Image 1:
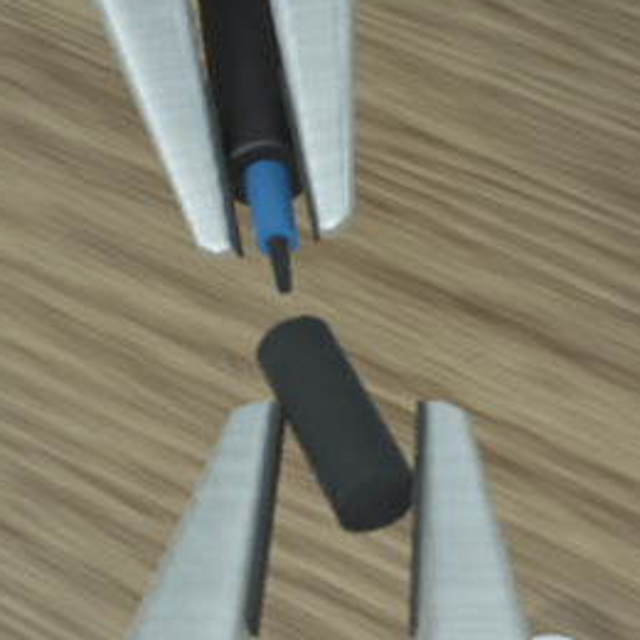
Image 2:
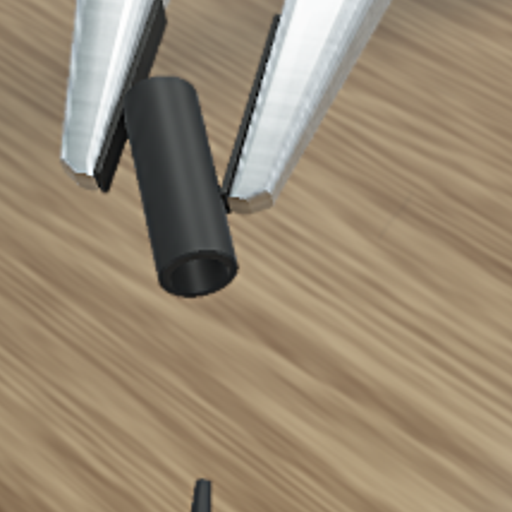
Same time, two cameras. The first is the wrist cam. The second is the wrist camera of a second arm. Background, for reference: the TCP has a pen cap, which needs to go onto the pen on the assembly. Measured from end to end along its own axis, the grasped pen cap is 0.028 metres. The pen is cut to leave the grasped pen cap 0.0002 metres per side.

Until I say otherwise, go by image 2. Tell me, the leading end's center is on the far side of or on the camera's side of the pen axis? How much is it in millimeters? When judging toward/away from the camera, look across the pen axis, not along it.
camera's side, 13.5 mm
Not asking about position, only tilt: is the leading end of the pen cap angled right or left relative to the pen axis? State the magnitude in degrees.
right, 14°
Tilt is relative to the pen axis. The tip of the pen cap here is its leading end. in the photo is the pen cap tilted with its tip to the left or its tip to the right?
right
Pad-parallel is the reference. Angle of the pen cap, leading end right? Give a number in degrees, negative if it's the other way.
26
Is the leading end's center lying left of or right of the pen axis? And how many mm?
left, 2.4 mm
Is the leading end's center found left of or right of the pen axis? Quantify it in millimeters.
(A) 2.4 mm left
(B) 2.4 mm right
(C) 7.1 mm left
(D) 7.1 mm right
A
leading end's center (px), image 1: (293, 344)
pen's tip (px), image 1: (285, 289)
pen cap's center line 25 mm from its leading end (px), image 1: (368, 483)
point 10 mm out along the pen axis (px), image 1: (293, 339)
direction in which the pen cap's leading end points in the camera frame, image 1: [-0.45, -0.65, 0.61]
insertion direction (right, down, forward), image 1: [-0.22, -0.75, 0.62]
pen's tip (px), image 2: (203, 482)
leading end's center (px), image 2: (199, 276)
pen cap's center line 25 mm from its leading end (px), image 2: (164, 121)
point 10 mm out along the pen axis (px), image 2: (208, 414)
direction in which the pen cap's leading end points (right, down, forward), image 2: [0.23, 0.90, -0.36]
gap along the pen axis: 22.6 mm
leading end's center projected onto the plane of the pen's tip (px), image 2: (187, 433)
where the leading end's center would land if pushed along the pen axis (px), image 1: (273, 224)
